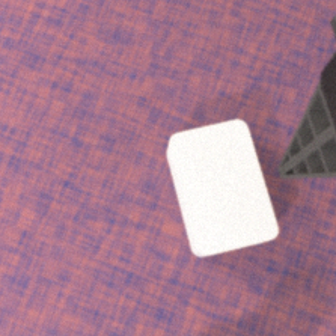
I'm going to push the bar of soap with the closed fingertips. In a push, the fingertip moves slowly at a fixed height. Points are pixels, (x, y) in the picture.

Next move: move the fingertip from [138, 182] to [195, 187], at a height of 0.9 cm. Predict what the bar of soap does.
It slides along with almost no turn.
